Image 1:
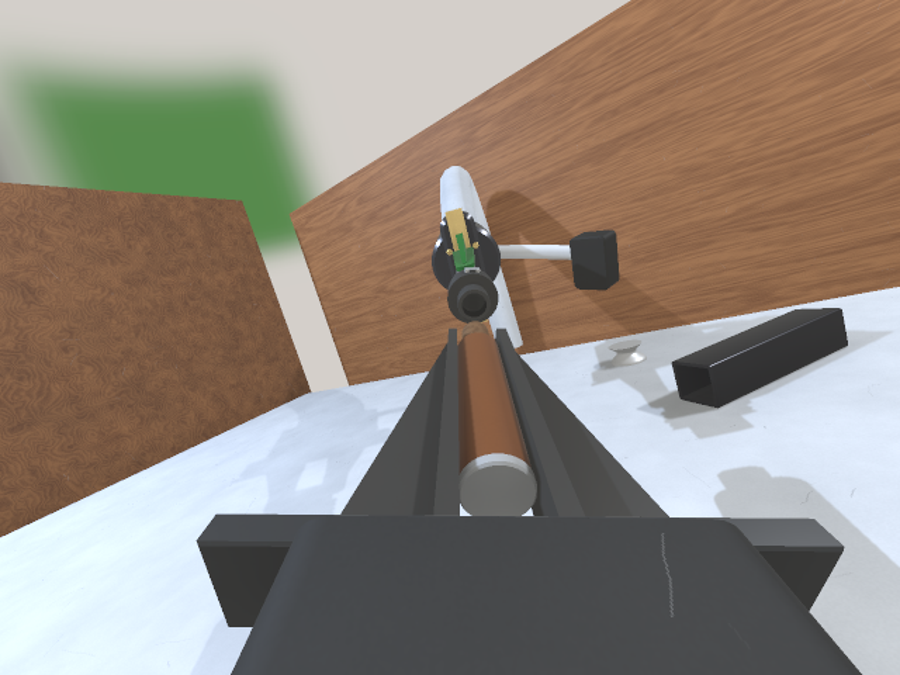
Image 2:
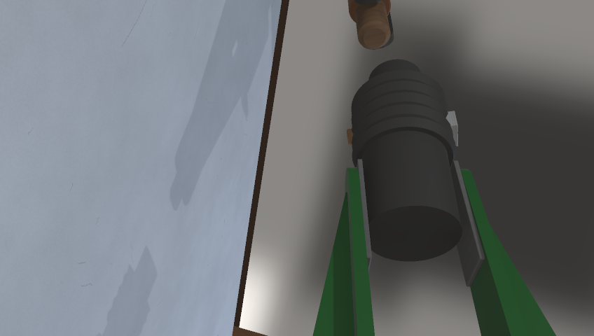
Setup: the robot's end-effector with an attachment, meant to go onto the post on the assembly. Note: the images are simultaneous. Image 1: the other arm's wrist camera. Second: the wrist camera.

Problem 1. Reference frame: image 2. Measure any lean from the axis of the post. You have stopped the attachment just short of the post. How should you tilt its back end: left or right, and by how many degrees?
Right, 3°

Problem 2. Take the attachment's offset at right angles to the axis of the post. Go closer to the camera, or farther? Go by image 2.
Farther.

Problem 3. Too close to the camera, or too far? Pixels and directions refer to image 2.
Too close.

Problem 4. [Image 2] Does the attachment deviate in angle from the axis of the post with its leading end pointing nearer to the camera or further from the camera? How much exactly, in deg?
0°
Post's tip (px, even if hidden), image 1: (474,332)
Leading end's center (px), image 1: (474,305)
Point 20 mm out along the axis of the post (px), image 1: (473,318)
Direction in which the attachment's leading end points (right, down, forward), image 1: [-0.01, 0.33, -0.94]
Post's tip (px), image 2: (374,38)
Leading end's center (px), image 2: (395,80)
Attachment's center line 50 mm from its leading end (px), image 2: (407,194)
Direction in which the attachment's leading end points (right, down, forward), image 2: [0.06, -0.74, 0.67]
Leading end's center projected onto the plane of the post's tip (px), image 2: (386,33)
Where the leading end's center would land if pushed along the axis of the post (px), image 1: (477,323)

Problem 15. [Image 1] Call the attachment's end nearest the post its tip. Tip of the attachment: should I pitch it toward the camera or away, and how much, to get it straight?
Away, 3°

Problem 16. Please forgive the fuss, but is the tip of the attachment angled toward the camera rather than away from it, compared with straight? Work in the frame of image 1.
Yes

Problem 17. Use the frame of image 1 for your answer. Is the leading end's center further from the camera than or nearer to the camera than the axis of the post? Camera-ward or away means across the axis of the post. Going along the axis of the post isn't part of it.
Nearer

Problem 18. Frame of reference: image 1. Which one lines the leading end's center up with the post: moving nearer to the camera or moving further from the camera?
Further
